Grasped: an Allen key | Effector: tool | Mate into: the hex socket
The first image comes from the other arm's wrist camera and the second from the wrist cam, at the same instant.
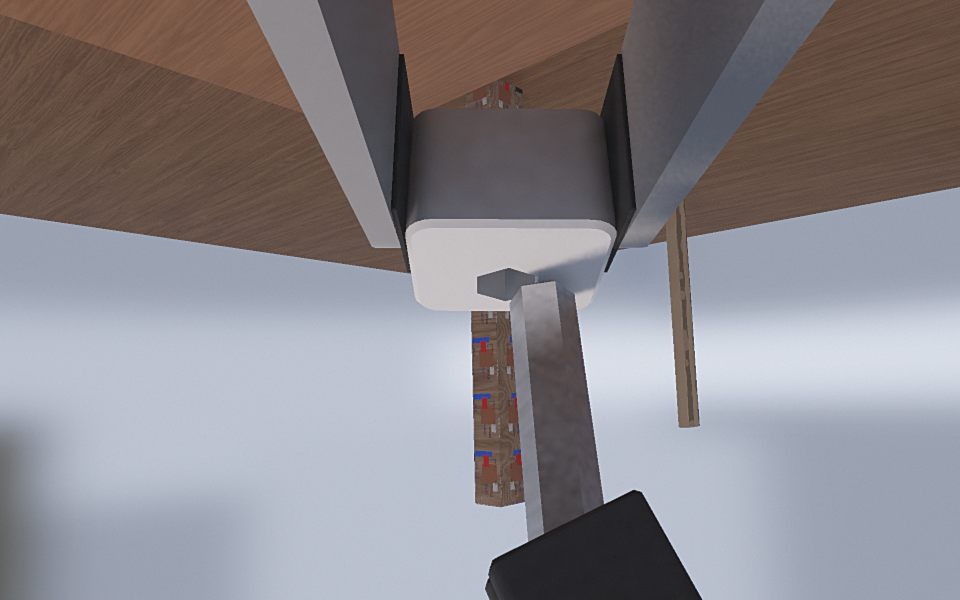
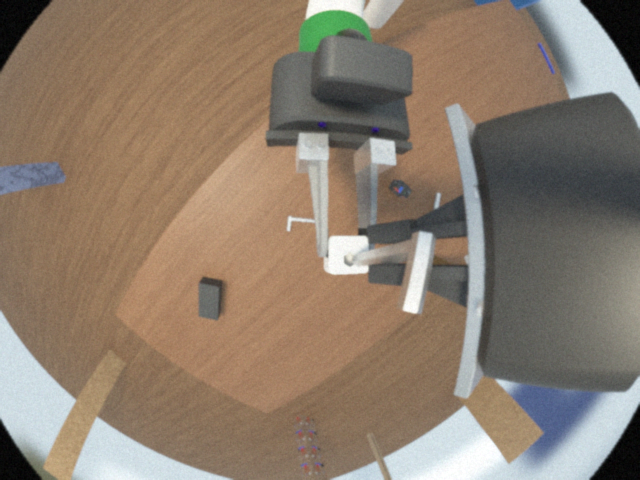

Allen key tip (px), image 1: [541, 295]
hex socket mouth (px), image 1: [507, 285]
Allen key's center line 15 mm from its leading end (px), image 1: [552, 396]
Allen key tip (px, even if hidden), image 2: [358, 260]
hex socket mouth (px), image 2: [350, 259]
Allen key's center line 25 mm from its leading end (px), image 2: [375, 256]
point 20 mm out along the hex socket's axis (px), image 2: [361, 260]
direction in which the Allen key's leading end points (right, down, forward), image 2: [-0.18, 0.13, 0.98]
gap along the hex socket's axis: 1 mm
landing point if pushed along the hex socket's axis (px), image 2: [357, 260]
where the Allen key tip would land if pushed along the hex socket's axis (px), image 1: [540, 286]
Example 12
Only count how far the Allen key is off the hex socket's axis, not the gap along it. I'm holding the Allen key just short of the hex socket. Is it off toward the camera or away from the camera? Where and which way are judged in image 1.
It's off away from the camera.
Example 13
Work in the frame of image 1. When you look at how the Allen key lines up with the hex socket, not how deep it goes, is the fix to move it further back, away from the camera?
No
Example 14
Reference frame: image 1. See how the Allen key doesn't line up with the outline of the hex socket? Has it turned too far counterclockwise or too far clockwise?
clockwise
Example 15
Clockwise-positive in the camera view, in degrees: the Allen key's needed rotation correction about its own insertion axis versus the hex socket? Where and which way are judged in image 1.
-18°
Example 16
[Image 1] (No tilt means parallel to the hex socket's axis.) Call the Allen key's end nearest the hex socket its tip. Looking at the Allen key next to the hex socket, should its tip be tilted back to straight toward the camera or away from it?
Its tip should be tilted back toward the camera.
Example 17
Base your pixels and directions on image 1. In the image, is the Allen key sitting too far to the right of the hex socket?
Yes
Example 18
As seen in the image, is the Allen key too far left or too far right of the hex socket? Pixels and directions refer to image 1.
Too far right
